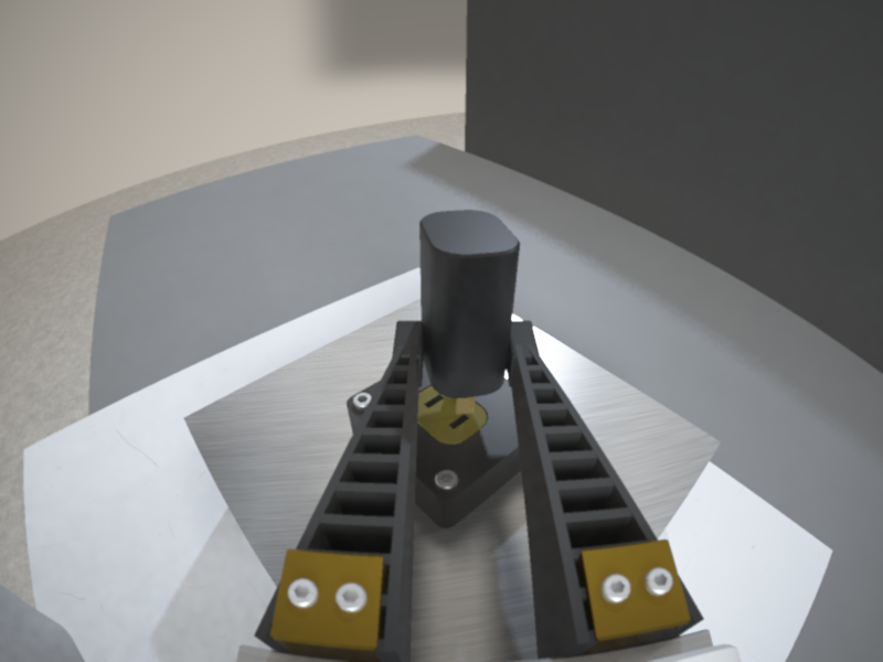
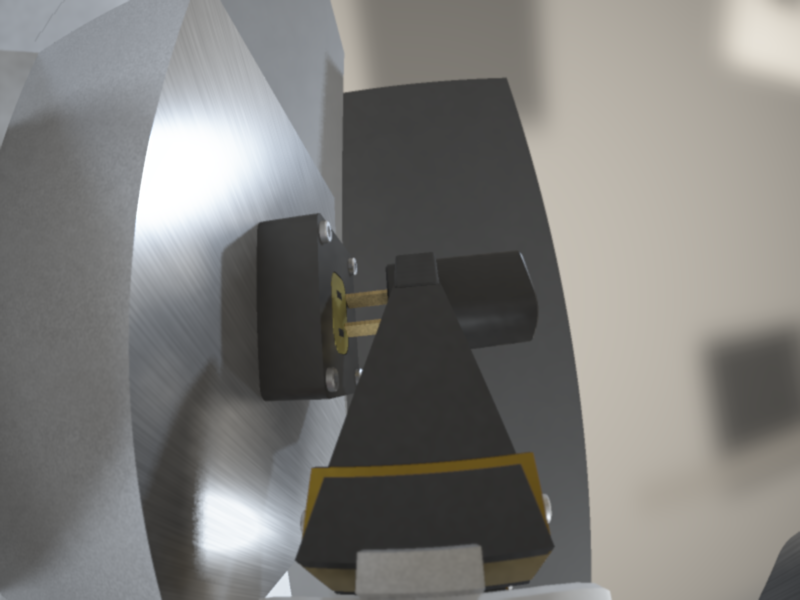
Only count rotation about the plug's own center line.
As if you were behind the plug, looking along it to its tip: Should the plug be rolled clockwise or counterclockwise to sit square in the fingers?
Clockwise

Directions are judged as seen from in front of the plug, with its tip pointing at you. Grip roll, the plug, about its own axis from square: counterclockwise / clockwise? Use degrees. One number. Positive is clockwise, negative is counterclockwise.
12.3
